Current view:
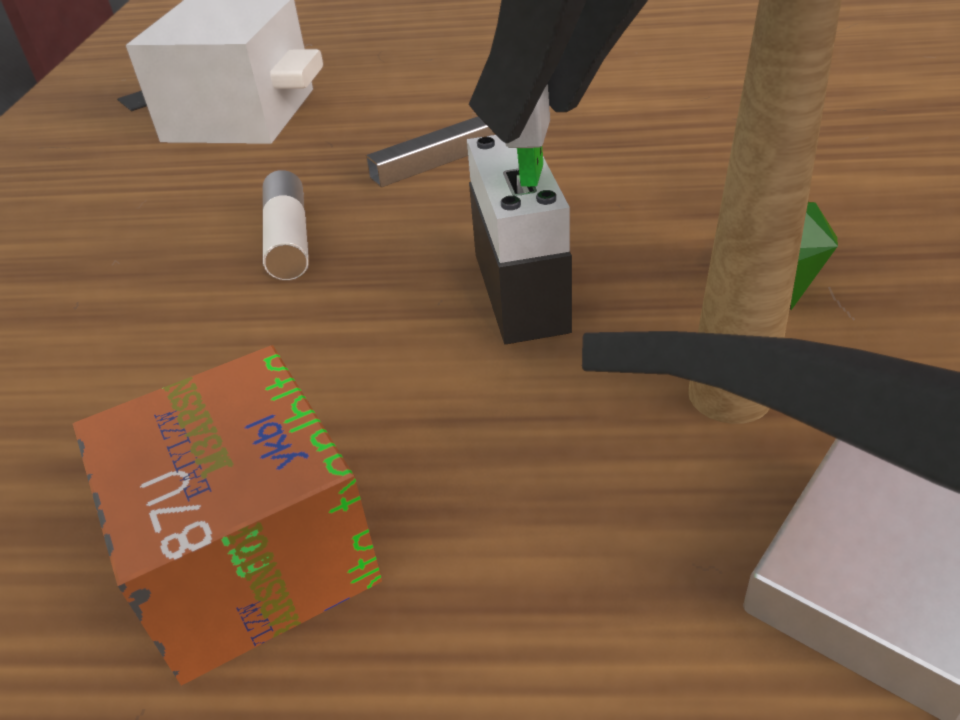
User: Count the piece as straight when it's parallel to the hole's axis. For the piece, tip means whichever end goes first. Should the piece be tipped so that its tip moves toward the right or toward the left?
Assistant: Its tip should move toward the left.

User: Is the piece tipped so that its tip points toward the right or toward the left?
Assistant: Its tip points toward the right.

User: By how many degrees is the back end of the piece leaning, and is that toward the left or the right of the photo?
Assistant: 3°, toward the left.

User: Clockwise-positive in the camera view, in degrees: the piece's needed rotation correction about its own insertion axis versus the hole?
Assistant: -22°

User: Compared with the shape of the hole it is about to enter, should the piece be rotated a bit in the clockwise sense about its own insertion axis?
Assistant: No

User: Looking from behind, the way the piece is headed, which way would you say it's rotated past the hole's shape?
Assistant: Clockwise.

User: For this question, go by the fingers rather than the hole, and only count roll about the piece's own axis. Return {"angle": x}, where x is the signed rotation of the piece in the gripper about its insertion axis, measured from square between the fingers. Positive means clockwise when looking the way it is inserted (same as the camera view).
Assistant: {"angle": -32}

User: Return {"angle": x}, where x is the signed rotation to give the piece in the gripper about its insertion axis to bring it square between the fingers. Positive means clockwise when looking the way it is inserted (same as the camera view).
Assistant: {"angle": 32}

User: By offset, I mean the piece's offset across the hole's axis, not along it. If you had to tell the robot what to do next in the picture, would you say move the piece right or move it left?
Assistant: I'd say move it left.
